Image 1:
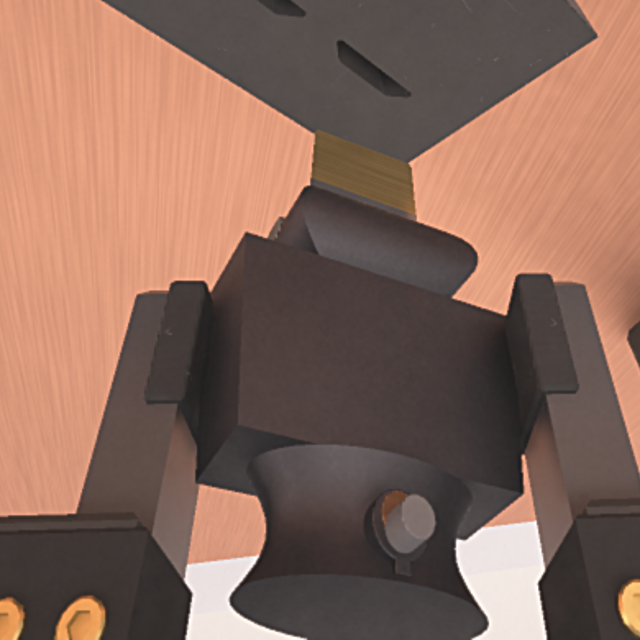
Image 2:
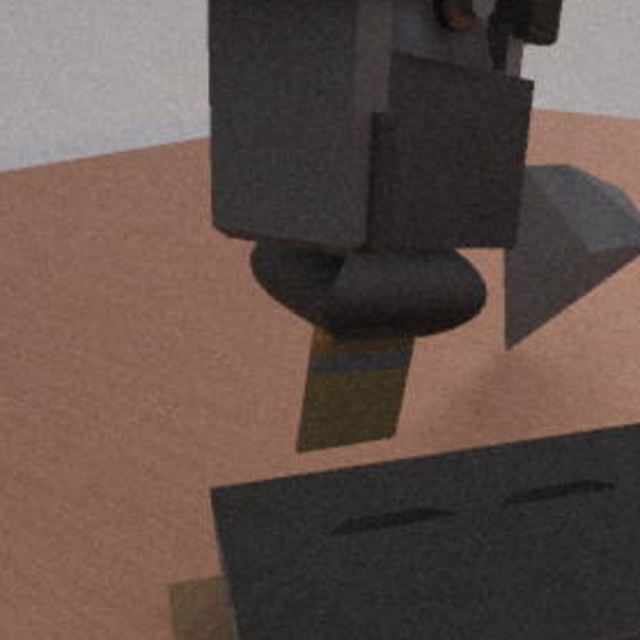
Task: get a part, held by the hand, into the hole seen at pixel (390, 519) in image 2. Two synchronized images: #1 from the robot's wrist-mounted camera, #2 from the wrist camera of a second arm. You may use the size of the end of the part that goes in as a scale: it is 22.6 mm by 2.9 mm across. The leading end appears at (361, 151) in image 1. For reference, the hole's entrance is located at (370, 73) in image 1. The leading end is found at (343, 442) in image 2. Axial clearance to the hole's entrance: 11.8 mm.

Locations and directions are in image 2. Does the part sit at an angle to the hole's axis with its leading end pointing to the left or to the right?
left
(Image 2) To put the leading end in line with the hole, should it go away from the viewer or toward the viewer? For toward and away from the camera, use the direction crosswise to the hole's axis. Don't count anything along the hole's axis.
toward
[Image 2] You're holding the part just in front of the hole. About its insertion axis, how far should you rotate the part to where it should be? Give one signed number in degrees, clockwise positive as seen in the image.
+22°
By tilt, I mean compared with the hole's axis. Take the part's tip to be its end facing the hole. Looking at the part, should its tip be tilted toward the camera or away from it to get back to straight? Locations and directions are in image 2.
away
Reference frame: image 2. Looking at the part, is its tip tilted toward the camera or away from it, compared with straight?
toward
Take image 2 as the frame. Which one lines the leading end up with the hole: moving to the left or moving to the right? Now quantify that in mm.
right, 8.2 mm
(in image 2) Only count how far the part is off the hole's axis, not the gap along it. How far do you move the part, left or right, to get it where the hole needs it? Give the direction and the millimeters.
8.2 mm right
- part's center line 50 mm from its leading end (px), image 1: (362, 376)
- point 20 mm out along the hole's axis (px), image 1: (386, 144)
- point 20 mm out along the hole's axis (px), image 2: (389, 421)
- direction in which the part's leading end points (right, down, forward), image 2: [-0.20, 0.87, 0.44]
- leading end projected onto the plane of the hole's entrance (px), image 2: (345, 496)
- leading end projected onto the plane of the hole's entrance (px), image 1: (354, 111)
